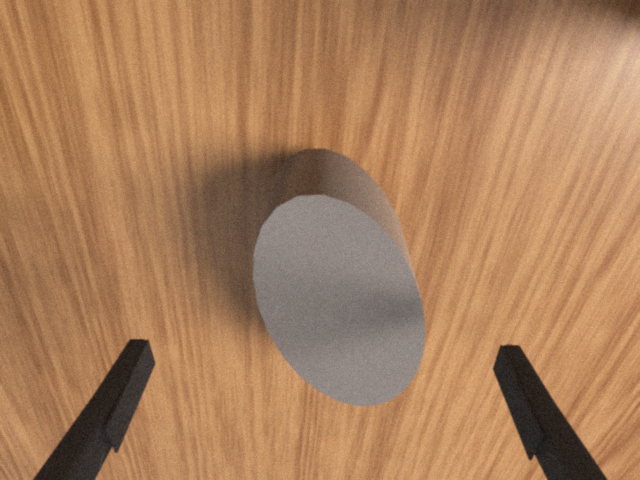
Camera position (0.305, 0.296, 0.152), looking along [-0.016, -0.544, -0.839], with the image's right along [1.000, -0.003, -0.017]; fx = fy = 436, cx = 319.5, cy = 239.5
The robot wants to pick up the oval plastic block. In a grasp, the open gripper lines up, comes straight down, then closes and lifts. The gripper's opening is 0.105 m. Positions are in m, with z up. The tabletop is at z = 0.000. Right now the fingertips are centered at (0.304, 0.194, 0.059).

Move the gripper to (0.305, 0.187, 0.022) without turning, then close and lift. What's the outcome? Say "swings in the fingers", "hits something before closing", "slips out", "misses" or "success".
success
